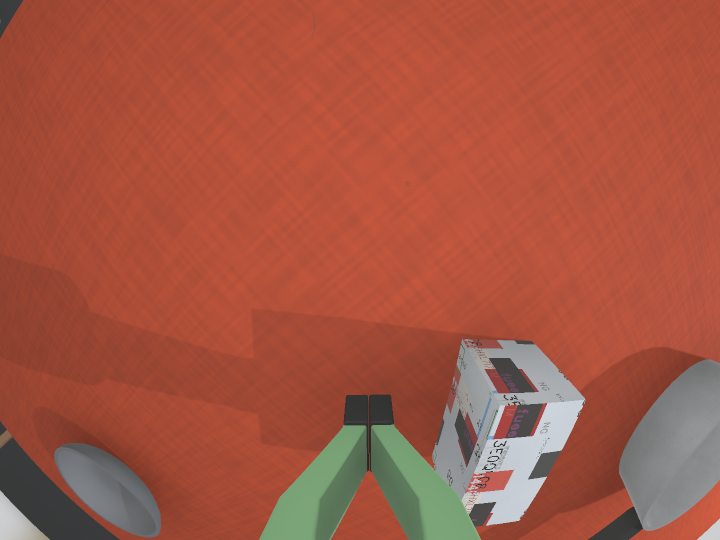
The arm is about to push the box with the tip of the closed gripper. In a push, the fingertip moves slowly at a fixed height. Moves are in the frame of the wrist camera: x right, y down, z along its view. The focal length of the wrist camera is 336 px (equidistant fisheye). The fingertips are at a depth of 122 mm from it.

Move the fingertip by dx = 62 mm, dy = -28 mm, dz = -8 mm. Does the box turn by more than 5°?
Yes.
